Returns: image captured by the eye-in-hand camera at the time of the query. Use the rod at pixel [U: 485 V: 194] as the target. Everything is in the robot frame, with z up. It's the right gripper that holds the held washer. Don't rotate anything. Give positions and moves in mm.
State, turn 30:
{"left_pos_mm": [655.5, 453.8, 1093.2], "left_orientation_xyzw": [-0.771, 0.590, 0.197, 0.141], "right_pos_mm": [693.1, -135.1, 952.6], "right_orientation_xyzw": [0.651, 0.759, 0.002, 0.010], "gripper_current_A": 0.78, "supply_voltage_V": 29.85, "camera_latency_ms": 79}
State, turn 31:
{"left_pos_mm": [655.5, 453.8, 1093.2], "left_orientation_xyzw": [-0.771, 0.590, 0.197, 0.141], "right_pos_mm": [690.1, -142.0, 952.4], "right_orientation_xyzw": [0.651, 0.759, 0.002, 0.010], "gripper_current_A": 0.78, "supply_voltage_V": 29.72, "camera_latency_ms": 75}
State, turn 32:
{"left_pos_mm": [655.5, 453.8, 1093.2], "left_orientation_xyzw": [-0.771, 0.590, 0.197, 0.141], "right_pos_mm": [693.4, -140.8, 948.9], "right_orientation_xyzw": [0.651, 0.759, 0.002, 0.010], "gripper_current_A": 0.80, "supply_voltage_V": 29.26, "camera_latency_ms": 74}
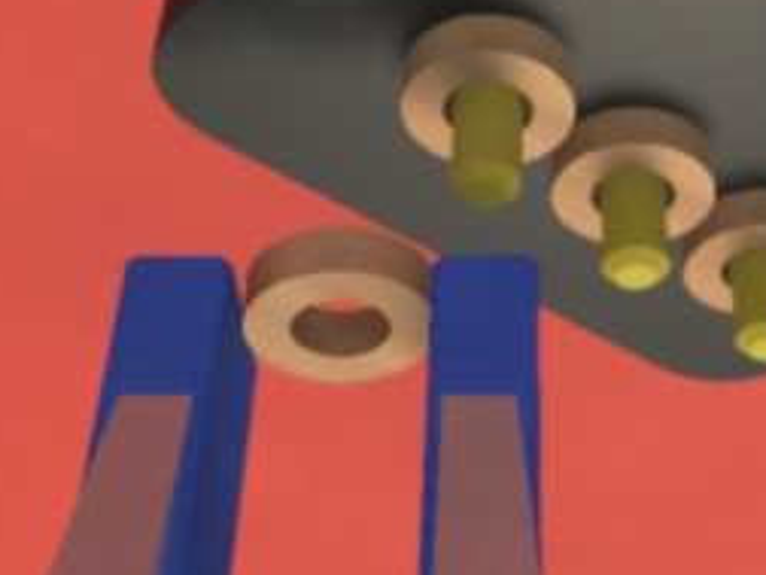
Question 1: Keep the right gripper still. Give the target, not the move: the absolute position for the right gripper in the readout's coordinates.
[693.4, -140.8, 948.9]
